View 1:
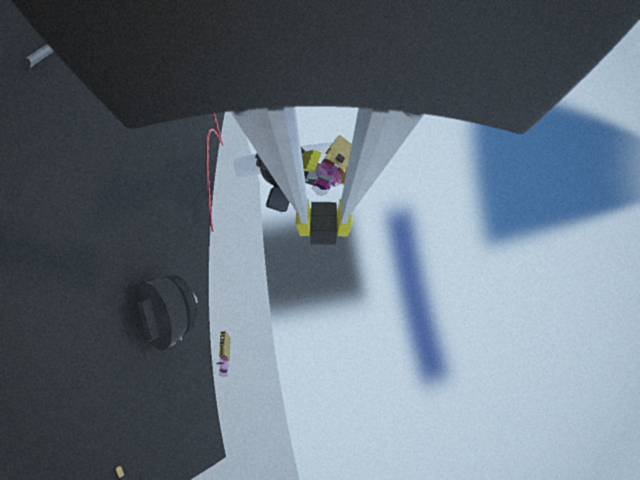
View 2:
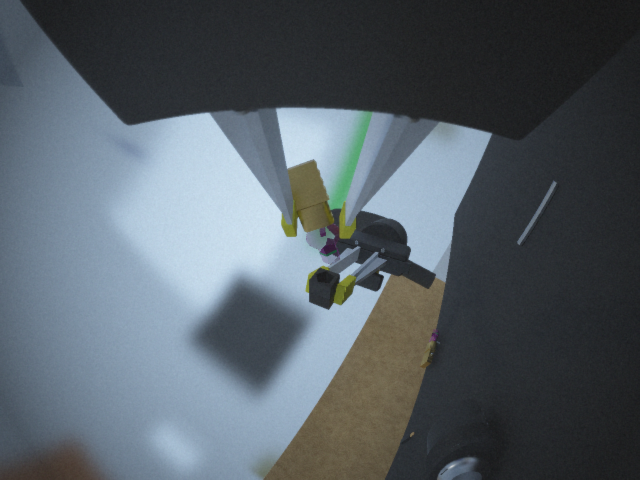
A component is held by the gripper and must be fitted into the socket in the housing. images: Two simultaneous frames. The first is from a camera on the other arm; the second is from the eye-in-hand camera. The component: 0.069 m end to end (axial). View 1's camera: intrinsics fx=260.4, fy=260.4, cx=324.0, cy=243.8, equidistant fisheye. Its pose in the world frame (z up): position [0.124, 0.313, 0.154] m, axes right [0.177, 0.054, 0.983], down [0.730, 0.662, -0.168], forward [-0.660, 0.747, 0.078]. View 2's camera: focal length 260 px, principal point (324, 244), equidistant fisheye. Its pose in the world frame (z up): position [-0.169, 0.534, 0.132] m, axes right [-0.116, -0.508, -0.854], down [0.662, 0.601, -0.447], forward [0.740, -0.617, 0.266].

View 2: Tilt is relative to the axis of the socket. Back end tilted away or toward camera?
away
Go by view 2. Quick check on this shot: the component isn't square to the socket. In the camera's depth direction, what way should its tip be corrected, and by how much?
Away from the camera, 4°
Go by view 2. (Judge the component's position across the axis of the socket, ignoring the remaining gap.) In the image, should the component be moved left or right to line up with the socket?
Left
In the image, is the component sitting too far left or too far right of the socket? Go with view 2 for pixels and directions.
Right
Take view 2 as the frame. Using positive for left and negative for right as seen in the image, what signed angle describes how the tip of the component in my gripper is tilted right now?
-21°
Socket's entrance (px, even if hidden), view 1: (323, 209)
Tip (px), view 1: (319, 189)
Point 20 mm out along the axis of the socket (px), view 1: (323, 188)
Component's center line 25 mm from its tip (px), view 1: (331, 170)
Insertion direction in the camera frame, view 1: [0.00, 0.85, -0.53]
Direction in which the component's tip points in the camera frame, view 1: [-0.36, 0.74, -0.57]
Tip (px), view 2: (332, 259)
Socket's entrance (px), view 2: (324, 277)
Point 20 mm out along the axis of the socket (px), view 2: (326, 255)
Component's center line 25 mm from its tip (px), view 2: (320, 228)
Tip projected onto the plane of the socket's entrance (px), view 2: (331, 275)
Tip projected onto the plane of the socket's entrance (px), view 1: (318, 206)
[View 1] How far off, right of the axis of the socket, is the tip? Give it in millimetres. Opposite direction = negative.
-3
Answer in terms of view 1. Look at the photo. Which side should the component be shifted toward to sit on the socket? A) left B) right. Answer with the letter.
B
